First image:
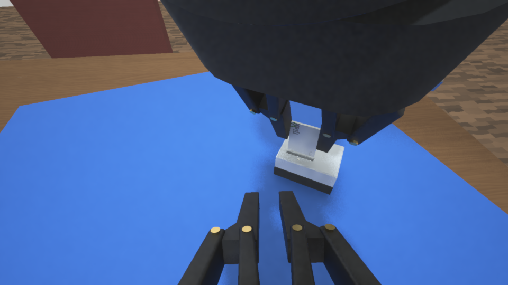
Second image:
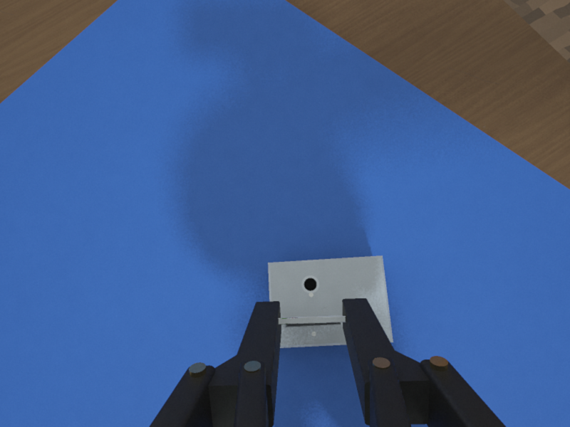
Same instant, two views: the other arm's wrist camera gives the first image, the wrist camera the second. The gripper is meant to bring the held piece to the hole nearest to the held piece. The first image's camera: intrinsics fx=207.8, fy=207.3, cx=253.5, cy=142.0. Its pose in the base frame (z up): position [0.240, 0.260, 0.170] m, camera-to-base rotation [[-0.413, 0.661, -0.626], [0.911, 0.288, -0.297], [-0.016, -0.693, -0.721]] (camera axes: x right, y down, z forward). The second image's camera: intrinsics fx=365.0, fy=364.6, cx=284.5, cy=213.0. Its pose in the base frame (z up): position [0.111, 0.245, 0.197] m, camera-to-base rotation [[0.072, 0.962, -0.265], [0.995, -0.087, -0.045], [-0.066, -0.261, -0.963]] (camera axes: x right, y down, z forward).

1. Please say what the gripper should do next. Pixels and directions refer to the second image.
Shift the held piece 2 mm down in the image. Then slide it straight in.

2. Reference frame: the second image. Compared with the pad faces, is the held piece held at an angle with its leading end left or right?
right
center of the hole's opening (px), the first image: (300, 155)
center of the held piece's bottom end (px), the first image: (300, 152)
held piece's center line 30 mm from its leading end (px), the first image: (305, 126)
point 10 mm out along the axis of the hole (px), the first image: (301, 148)
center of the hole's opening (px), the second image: (313, 322)
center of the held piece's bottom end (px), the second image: (312, 318)
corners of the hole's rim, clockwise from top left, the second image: (285, 321), (340, 318), (340, 324), (285, 327)
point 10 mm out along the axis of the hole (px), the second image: (313, 323)
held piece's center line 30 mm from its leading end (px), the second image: (311, 320)
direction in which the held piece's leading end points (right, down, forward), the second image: [0.08, 0.26, 0.96]
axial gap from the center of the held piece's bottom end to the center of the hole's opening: 2 mm
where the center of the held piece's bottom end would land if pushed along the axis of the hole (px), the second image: (312, 318)
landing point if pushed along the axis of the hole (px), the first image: (300, 154)

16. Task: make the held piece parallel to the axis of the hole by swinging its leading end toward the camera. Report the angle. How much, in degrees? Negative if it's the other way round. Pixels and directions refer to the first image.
0

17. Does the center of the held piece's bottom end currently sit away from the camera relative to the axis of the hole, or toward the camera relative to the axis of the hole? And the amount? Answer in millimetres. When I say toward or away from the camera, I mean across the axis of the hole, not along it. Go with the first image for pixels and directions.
away, 2 mm

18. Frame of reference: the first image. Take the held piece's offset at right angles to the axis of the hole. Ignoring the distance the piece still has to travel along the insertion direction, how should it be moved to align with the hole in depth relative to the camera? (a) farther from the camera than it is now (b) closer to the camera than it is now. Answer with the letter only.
b
